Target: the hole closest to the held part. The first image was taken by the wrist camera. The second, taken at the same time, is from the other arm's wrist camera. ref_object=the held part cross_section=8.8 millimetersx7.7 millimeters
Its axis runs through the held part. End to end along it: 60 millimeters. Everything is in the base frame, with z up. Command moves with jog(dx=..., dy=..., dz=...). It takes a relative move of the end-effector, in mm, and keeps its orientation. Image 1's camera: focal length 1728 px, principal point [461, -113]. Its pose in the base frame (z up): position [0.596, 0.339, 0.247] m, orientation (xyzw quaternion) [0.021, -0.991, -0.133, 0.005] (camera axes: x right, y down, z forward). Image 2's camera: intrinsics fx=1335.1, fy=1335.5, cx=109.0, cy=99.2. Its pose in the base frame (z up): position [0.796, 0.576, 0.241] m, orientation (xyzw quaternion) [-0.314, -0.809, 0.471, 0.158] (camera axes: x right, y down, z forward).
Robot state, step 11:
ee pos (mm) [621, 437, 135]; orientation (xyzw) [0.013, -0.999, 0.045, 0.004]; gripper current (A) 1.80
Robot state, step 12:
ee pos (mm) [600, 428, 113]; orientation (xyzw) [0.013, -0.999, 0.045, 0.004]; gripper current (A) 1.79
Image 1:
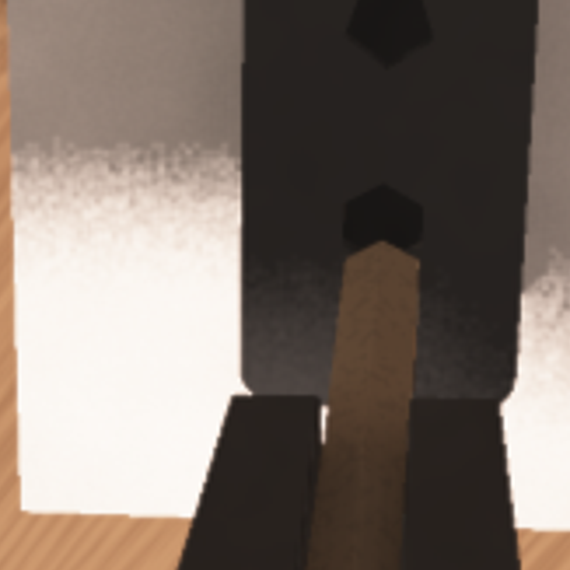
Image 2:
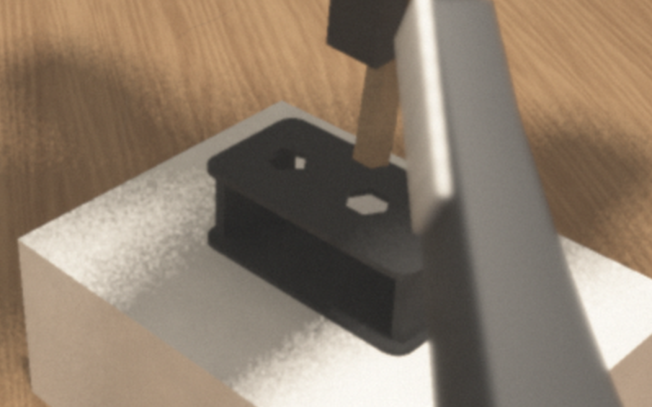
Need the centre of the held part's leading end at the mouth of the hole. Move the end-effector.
jog(dx=0, dy=0, dz=-11)
